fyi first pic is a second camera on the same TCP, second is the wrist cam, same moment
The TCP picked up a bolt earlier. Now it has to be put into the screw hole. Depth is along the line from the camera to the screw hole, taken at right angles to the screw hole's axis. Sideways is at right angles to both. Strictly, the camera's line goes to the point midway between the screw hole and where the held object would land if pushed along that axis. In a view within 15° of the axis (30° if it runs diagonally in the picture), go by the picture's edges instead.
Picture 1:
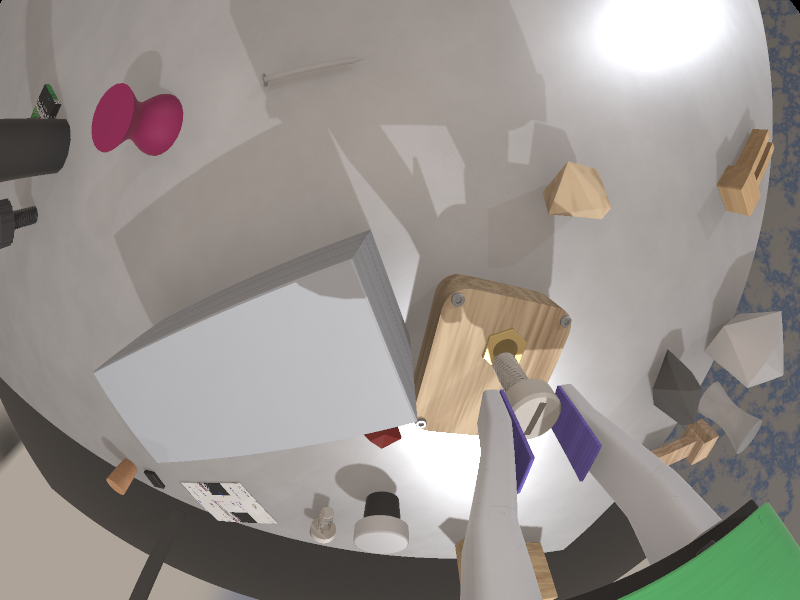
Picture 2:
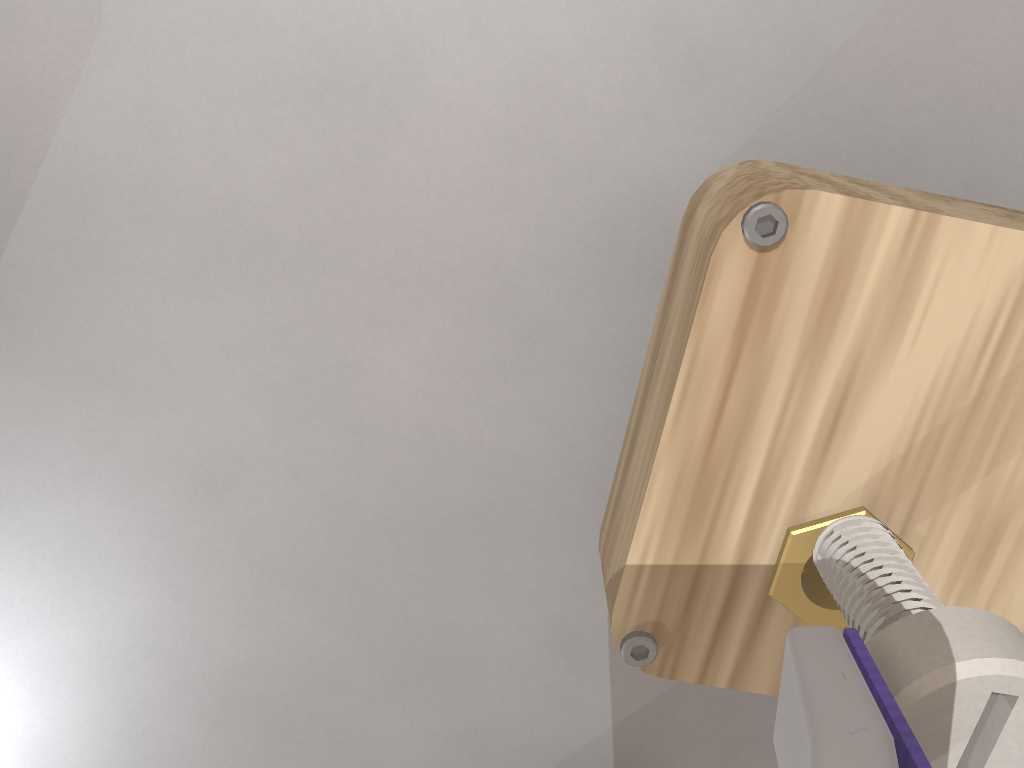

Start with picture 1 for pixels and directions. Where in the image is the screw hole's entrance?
(505, 350)
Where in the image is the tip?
(503, 362)
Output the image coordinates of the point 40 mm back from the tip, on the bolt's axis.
(534, 418)
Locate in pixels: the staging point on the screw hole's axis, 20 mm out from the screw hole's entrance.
(519, 374)
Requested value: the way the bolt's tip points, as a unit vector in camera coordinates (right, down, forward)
[0.00, -0.38, 0.93]
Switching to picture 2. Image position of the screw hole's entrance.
(842, 575)
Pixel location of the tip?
(851, 547)
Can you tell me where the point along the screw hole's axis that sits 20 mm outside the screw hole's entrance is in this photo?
(890, 661)
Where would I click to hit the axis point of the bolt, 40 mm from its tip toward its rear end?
(974, 745)
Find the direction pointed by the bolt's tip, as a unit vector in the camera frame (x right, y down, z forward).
[0.00, -0.38, 0.93]
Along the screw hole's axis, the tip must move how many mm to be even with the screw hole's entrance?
1.2 mm
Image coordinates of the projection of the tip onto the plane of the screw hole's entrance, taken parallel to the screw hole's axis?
(849, 543)
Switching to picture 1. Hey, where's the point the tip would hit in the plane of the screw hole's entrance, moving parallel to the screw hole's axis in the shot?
(502, 361)
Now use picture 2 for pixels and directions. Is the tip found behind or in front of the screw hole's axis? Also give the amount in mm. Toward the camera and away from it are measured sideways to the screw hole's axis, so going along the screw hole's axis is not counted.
In front, 4.6 mm
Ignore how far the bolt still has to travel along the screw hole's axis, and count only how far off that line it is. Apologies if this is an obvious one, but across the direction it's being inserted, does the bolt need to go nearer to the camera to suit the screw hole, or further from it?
further
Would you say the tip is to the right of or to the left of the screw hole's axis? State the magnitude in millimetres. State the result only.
Right, 3.3 mm
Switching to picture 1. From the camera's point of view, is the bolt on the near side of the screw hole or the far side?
The far side.
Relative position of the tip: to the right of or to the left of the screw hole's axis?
Left
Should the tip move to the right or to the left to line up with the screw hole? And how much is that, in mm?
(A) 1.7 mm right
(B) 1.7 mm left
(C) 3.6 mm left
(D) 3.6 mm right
D
